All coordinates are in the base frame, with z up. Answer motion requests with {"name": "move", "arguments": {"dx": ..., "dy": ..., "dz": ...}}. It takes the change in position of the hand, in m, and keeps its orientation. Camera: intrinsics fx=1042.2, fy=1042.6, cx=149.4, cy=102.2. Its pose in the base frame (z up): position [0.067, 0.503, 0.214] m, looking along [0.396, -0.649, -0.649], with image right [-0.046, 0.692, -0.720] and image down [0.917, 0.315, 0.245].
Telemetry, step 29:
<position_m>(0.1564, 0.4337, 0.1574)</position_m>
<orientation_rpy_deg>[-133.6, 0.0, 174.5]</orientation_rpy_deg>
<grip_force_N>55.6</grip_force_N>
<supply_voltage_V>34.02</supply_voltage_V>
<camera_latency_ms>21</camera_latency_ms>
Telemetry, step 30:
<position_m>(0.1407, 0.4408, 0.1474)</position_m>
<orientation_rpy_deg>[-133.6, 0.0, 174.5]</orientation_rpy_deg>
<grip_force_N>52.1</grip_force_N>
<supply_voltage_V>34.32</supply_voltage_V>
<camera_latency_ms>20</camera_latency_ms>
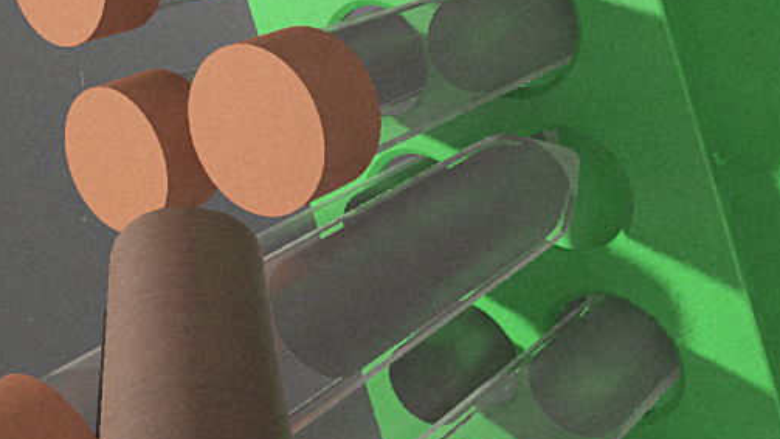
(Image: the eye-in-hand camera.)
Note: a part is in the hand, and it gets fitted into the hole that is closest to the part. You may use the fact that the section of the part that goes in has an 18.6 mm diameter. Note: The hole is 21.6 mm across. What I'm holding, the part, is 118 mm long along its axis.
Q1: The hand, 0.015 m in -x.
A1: {"name": "move", "arguments": {"dx": -0.0150, "dy": 0.0000, "dz": 0.0000}}
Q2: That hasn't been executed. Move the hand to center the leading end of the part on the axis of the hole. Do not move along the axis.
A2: {"name": "move", "arguments": {"dx": 0.0074, "dy": -0.0007, "dz": 0.0000}}
